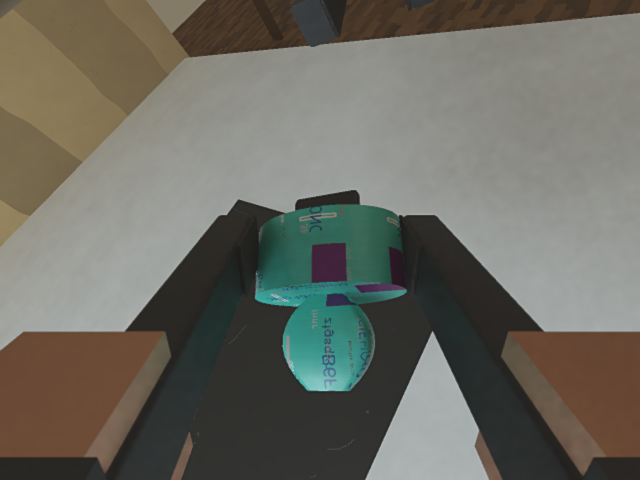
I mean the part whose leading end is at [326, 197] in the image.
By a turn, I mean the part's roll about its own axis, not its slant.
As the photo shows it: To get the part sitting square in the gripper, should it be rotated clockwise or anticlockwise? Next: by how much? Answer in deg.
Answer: clockwise, 19 degrees
